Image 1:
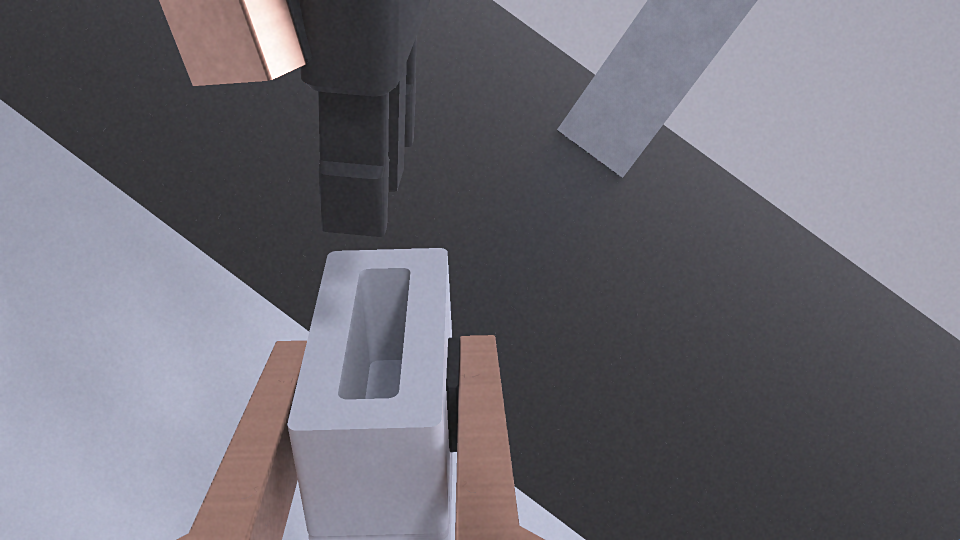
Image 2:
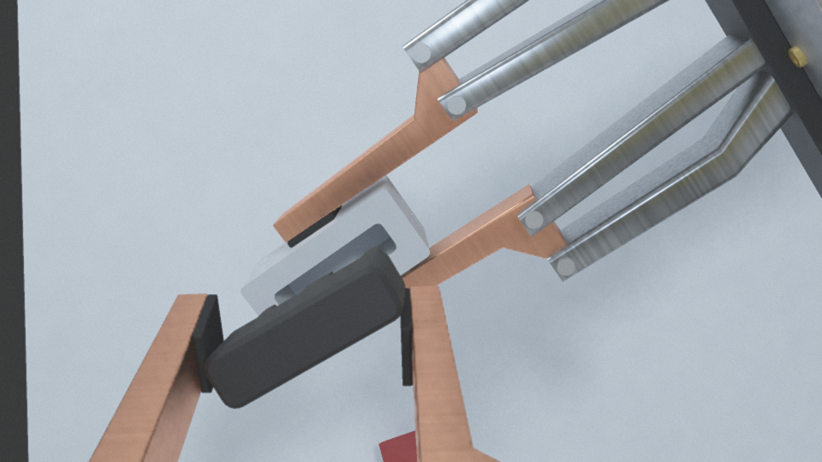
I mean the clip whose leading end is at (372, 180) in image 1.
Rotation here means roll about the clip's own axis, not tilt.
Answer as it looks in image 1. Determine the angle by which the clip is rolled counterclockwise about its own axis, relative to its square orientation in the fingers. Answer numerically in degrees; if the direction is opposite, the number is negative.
+29
